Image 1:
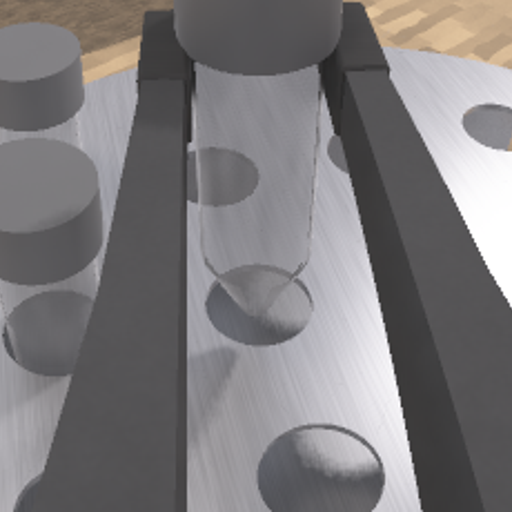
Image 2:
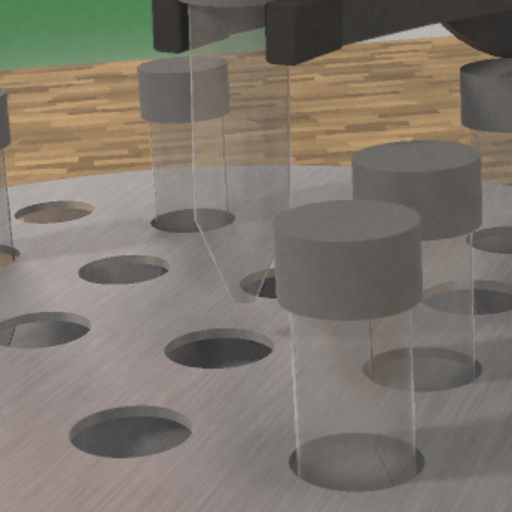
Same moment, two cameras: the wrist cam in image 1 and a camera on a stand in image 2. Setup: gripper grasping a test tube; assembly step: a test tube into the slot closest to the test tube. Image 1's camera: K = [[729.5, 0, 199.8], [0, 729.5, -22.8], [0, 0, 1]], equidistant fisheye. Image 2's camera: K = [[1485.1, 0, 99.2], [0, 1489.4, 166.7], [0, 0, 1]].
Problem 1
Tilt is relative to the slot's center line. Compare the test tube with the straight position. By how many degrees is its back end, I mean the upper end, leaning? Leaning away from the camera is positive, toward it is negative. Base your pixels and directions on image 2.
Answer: -2°

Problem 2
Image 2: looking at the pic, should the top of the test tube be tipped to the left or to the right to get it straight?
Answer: left

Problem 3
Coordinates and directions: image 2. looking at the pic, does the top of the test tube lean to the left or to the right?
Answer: right

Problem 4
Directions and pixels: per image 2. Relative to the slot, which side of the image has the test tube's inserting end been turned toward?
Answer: Left

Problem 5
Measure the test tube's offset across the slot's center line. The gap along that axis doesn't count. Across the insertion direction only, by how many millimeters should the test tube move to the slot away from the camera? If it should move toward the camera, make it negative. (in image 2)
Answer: -5.4 mm

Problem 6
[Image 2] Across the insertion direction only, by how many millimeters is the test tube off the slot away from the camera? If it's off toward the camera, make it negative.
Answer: +5.4 mm

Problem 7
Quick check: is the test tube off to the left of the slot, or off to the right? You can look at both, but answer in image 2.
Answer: It's off to the right.

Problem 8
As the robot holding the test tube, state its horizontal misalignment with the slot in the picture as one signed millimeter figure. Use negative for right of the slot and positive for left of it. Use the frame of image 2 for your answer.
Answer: -6.2 mm
